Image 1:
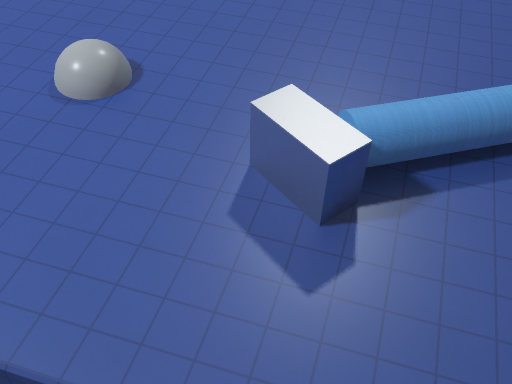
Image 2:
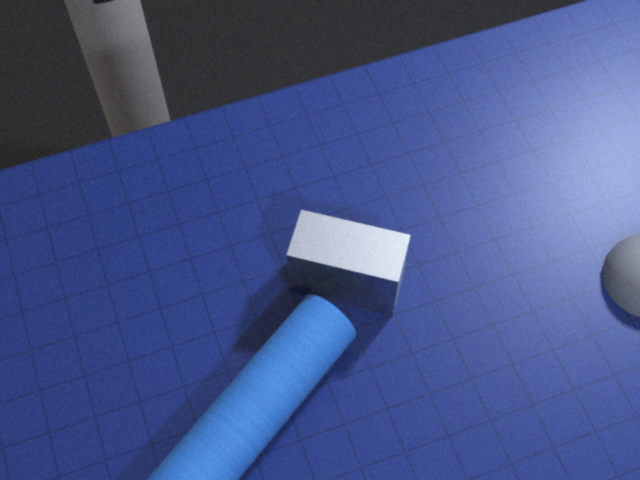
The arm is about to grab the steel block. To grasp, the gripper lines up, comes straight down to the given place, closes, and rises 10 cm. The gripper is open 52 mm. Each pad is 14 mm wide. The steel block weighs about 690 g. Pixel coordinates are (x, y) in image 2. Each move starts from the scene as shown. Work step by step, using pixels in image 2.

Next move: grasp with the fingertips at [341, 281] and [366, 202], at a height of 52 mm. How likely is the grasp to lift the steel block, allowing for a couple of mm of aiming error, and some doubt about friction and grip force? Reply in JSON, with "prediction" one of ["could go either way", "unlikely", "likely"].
Way in: clear.
Between the pads: nothing. They close 6 mm short of it.
Answer: {"prediction": "unlikely"}

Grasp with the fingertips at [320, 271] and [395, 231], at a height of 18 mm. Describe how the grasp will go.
Way in: a finger hits the steel block at [326, 257].
Answer: A finger hits the steel block on the way in.
